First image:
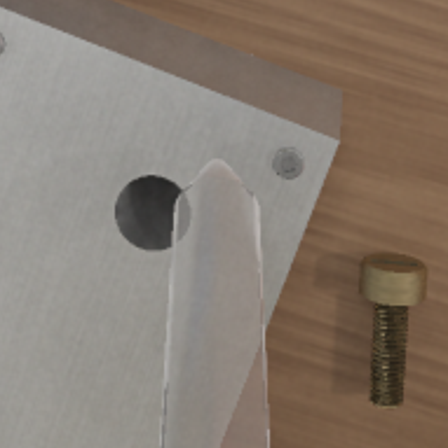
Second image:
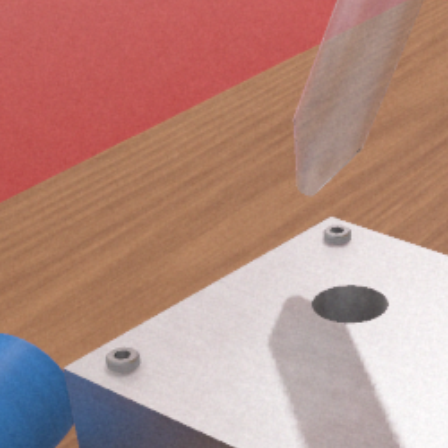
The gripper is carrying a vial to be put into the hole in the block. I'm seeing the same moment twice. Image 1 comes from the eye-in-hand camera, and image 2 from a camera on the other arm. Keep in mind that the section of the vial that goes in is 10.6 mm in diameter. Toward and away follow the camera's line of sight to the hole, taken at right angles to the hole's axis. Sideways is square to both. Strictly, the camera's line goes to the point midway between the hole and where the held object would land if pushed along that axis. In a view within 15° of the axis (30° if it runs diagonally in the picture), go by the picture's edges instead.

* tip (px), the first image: (217, 167)
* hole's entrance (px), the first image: (152, 213)
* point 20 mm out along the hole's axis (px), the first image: (124, 258)
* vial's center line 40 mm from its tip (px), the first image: (215, 401)
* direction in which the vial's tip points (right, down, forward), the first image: [0.00, -0.41, 0.91]
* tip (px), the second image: (305, 190)
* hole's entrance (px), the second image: (350, 303)
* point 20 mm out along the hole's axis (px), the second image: (347, 170)
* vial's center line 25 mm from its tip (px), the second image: (369, 28)
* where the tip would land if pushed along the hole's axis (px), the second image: (308, 261)
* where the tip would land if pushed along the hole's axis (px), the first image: (226, 147)
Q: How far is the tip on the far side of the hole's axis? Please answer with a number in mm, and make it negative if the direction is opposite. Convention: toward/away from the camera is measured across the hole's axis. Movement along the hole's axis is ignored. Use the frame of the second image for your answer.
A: 13
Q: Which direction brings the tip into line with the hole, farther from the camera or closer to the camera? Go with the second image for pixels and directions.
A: closer
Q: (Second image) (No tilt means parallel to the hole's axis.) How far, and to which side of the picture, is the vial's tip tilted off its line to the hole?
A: 22° to the left
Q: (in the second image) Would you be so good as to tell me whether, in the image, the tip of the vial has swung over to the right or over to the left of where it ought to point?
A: It has swung 22° over to the left.
